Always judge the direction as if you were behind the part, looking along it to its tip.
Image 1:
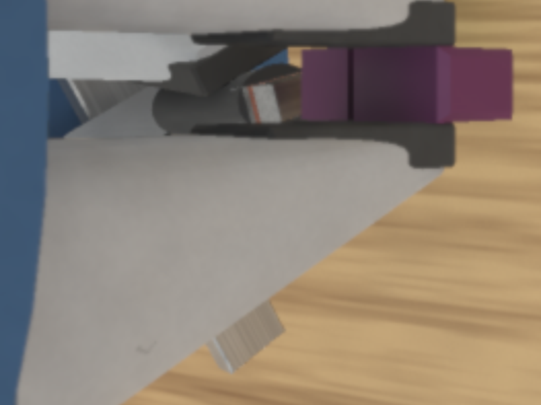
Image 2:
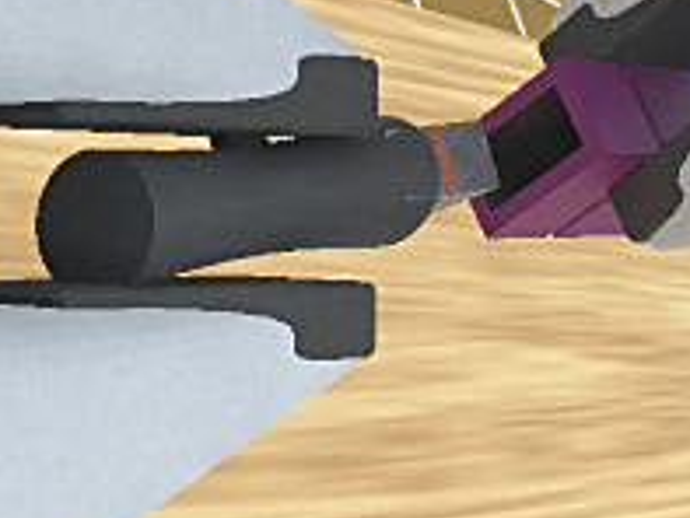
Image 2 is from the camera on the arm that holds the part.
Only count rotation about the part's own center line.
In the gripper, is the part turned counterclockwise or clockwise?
Counterclockwise
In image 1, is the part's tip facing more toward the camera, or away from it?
Toward
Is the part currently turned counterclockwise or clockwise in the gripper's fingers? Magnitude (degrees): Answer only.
Counterclockwise, 17°
